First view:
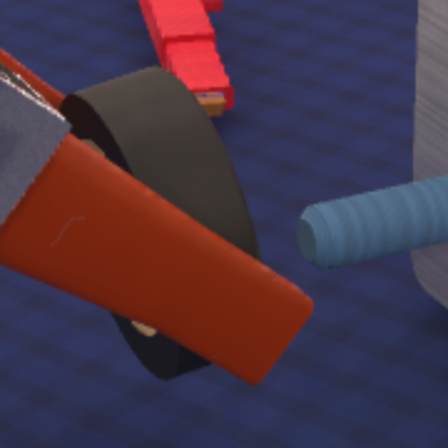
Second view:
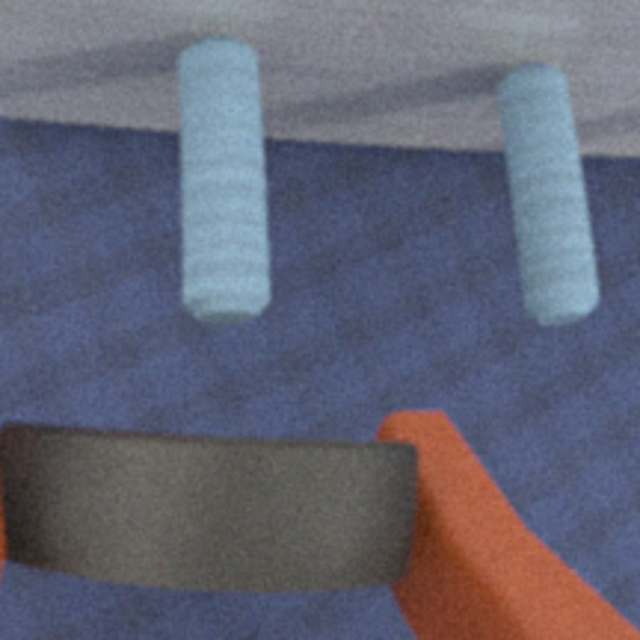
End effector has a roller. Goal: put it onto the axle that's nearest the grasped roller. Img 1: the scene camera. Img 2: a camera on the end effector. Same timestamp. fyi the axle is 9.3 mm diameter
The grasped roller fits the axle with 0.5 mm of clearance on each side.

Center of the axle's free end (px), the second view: (226, 317)
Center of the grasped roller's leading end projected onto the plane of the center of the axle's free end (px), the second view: (208, 302)
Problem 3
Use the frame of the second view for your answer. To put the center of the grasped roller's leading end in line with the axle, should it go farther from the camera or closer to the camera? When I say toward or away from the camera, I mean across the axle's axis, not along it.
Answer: Farther
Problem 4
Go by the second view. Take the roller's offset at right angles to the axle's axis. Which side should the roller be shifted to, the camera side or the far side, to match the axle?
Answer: The far side, 7 mm.
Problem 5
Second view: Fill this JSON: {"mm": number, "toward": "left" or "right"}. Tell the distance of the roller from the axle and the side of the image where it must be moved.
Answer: {"mm": 2, "toward": "right"}
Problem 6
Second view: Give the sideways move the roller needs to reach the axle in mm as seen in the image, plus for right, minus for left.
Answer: +2 mm
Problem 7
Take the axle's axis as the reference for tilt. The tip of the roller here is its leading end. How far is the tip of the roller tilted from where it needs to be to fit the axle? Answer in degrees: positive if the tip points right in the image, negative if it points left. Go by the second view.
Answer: +5°
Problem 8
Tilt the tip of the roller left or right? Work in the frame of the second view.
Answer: Left
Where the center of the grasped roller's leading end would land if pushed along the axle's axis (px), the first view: (292, 187)
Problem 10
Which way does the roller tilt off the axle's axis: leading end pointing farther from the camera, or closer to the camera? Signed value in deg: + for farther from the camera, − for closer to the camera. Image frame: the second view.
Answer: -8
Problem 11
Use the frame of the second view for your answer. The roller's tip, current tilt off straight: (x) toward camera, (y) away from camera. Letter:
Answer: x
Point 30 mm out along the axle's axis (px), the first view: (109, 285)
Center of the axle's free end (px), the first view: (306, 240)
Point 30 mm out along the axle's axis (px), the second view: (225, 594)
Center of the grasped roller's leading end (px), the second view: (209, 435)
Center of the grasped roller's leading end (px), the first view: (203, 207)
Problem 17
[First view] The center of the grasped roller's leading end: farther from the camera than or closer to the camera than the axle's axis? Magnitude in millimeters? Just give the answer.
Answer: 1 mm farther
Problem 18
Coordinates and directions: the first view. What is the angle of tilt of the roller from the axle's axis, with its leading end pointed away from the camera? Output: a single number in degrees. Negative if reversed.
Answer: -6
